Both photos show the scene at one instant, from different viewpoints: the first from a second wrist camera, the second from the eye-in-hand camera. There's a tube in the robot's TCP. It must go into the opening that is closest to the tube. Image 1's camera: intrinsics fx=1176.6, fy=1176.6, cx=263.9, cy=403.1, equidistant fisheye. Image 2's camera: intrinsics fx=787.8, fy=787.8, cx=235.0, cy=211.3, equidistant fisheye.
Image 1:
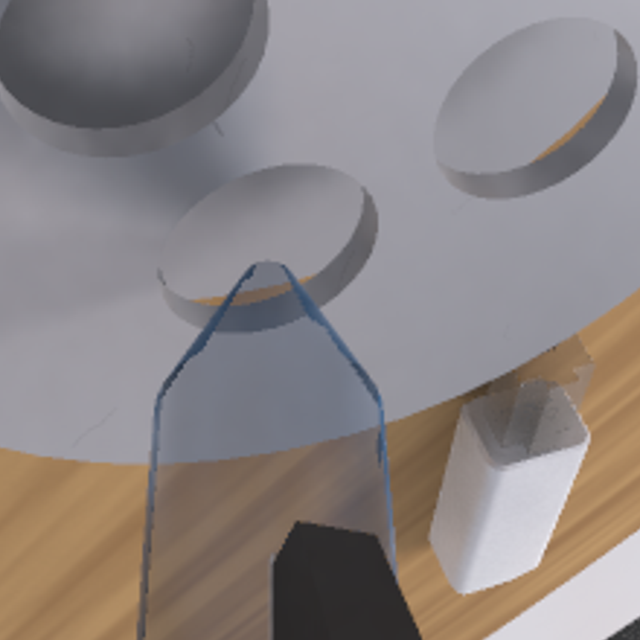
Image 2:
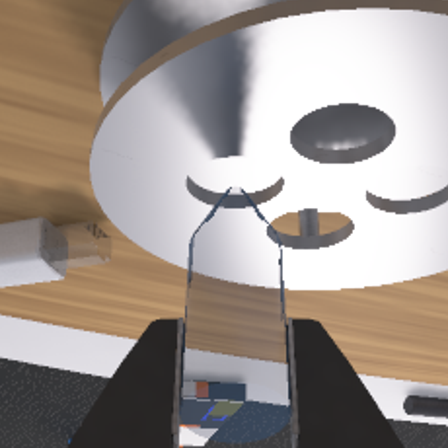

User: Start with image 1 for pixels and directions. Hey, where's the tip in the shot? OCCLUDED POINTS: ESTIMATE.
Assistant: (268, 280)

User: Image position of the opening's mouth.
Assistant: (270, 253)

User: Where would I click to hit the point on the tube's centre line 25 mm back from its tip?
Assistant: (269, 541)

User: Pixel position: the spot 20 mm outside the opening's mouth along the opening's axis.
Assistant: (358, 447)

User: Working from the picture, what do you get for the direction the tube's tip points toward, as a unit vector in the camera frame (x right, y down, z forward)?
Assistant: [0.00, -0.74, 0.67]

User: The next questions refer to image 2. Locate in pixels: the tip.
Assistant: (235, 194)

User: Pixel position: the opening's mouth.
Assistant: (235, 184)

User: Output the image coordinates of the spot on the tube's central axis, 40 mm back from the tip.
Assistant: (235, 367)

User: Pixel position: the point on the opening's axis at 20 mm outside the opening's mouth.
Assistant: (236, 280)

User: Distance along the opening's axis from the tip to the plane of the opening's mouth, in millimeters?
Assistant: 3.1 mm

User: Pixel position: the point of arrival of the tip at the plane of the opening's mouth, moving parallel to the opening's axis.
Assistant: (235, 180)

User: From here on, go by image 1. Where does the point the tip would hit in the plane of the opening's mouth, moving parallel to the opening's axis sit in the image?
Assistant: (256, 253)

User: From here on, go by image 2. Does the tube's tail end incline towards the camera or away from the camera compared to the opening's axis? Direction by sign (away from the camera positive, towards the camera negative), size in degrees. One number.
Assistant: -19

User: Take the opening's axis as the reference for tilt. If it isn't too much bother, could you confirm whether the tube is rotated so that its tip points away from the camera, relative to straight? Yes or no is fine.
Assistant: Yes

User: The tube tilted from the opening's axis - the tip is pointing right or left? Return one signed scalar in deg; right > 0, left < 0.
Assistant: 0

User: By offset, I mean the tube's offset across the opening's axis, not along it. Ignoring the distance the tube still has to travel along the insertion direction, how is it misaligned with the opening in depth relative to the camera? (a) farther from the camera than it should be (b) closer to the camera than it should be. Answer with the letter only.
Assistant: b

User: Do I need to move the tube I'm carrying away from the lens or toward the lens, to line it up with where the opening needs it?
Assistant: I need to move it away from the lens.

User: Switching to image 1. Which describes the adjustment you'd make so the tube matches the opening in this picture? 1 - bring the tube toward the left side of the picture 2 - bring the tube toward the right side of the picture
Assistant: 2
